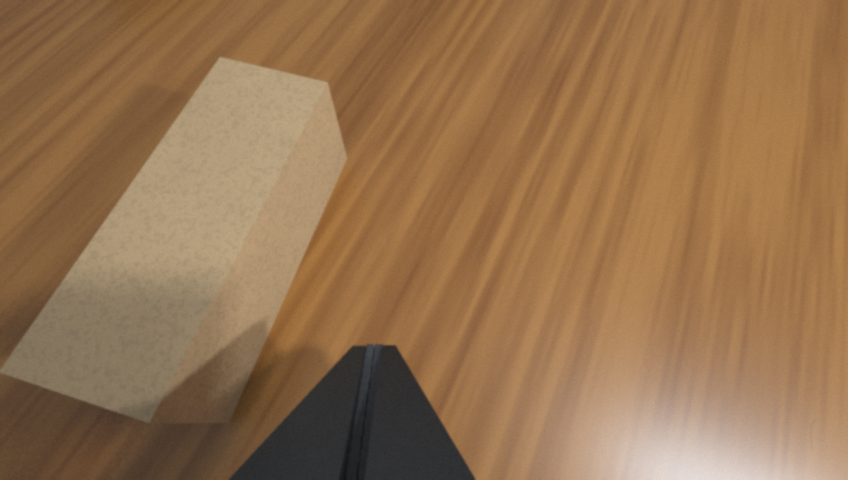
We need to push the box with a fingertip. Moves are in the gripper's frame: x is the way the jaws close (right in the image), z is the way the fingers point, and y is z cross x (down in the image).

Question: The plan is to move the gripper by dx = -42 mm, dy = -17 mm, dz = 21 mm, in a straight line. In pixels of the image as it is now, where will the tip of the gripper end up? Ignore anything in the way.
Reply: [230, 264]

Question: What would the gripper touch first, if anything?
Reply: The box

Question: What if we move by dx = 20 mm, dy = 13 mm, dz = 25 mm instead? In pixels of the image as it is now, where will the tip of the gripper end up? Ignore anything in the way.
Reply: [444, 337]

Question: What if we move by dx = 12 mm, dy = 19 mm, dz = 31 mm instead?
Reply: [419, 339]

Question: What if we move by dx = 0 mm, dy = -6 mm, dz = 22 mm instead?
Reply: [382, 294]

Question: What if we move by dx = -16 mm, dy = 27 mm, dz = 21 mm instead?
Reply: [338, 377]
